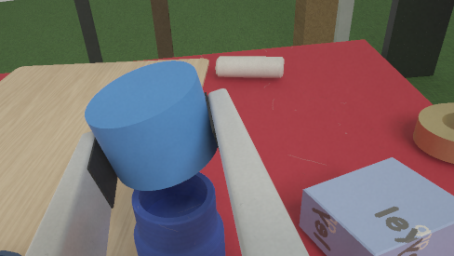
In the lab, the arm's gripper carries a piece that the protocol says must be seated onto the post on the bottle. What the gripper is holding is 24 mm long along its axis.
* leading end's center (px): (166, 152)
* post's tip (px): (172, 192)
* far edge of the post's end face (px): (169, 168)
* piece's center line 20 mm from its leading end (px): (144, 103)
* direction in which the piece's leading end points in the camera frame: [0.35, 0.76, 0.54]
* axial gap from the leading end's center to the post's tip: 1.80 cm
